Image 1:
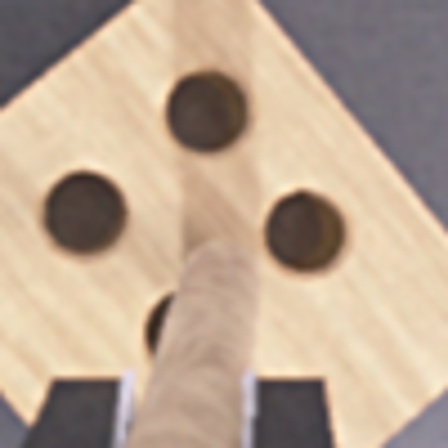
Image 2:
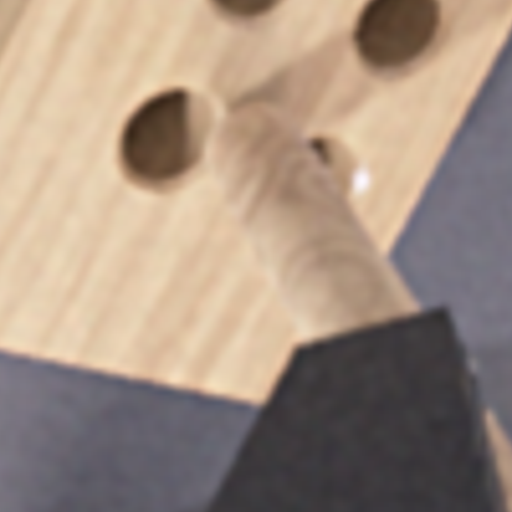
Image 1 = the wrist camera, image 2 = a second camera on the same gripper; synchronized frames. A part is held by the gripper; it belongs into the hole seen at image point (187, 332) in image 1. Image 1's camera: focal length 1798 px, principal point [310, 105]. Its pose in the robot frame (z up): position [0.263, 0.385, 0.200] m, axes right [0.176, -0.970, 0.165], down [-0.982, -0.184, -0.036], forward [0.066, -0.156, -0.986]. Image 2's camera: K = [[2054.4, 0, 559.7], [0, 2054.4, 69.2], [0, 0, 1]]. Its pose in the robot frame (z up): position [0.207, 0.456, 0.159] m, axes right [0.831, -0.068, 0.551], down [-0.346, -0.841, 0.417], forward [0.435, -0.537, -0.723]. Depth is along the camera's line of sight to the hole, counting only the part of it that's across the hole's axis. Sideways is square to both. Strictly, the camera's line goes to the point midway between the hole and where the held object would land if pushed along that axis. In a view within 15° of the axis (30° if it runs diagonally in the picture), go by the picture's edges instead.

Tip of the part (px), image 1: [222, 278]
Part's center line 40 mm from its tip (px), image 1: [196, 400]
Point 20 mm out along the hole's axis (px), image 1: [209, 353]
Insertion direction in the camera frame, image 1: [-0.17, 0.04, 0.99]
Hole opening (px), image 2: [172, 138]
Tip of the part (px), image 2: [252, 146]
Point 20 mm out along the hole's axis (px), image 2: [286, 259]
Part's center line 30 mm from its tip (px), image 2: [356, 318]
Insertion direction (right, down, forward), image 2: [-0.55, -0.42, 0.72]
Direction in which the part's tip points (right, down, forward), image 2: [-0.37, -0.36, 0.86]
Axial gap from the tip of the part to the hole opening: 1.9 mm
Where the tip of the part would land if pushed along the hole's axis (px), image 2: [242, 135]
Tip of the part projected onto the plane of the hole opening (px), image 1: [220, 277]
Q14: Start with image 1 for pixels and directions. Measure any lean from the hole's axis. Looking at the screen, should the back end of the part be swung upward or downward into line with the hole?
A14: upward
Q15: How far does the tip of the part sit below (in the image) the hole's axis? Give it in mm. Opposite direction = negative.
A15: -5.3
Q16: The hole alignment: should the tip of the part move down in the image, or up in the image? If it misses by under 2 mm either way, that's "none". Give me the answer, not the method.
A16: Down
